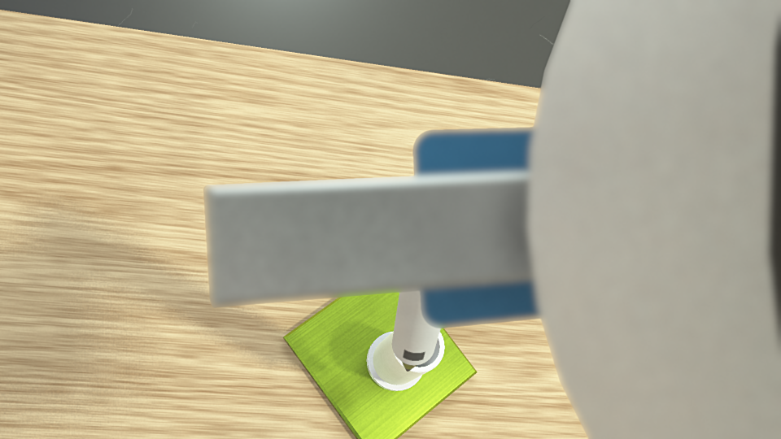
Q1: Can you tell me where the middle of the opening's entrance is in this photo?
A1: (418, 345)
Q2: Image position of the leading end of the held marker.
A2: (407, 369)
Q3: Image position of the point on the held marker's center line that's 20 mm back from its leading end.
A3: (412, 347)
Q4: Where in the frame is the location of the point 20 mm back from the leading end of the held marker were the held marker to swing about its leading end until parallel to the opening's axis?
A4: (424, 359)
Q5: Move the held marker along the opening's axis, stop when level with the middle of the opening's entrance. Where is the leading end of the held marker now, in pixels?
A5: (401, 373)
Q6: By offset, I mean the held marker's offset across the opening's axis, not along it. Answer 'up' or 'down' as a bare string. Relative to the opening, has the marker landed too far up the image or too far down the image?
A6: down
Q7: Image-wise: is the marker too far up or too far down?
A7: Too far down
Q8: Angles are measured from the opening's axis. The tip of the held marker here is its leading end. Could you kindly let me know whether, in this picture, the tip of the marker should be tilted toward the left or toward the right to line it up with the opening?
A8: The tip should be tilted toward the left.
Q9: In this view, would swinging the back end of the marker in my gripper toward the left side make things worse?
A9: Yes
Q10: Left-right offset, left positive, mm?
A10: 6.2 mm
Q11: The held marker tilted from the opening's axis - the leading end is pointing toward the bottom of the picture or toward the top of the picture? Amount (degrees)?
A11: 11 deg down
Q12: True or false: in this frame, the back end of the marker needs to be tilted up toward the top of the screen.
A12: False
